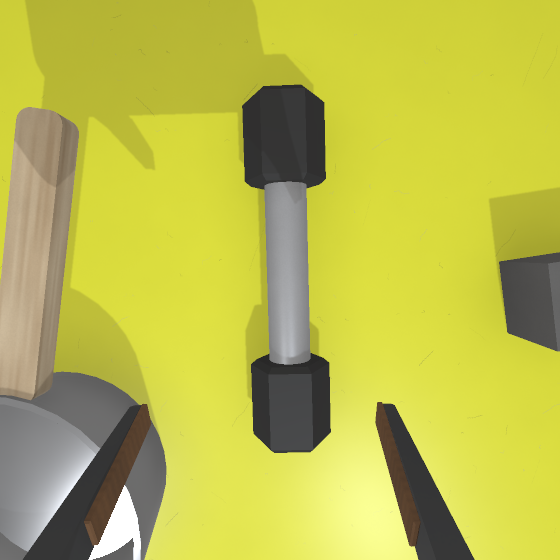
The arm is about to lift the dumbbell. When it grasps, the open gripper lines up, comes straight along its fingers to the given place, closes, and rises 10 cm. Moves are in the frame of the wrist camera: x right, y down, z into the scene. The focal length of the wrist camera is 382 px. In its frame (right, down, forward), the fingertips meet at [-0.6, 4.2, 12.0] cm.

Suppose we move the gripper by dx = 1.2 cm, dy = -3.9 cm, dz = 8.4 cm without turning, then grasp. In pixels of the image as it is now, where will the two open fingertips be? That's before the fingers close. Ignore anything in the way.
[224, 285] and [358, 283]

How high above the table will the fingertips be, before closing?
3.7 cm

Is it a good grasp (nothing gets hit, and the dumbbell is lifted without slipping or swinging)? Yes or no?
No
